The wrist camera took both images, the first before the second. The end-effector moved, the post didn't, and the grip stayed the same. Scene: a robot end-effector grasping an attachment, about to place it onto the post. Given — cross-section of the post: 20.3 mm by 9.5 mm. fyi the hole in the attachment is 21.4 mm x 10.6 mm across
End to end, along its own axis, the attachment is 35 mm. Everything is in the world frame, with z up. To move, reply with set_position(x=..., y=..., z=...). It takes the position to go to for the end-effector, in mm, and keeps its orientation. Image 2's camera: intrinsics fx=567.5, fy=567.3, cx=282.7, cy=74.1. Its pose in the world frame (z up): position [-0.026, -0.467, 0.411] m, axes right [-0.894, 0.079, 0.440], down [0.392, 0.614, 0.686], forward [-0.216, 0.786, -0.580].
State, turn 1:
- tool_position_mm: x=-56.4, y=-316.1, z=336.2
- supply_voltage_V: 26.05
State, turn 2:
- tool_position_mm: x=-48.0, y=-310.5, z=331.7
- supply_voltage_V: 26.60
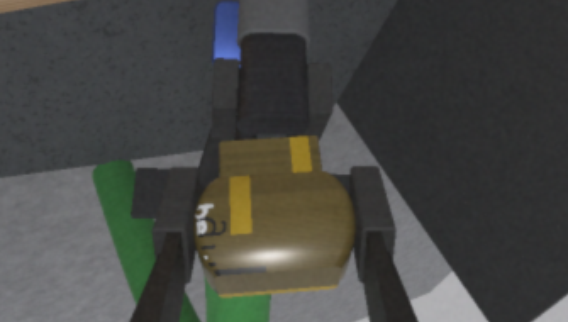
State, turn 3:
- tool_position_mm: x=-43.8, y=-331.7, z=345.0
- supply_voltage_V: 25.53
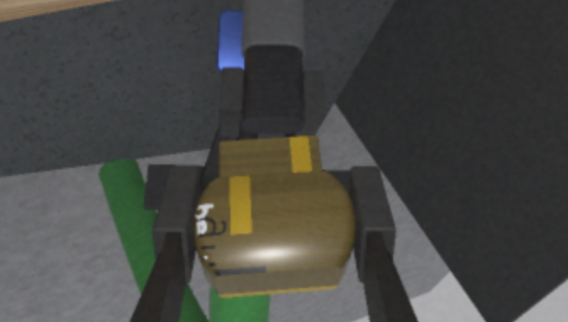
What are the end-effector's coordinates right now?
x=-43.8, y=-331.7, z=345.0

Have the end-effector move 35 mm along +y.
set_position(x=-43.8, y=-296.7, z=345.0)
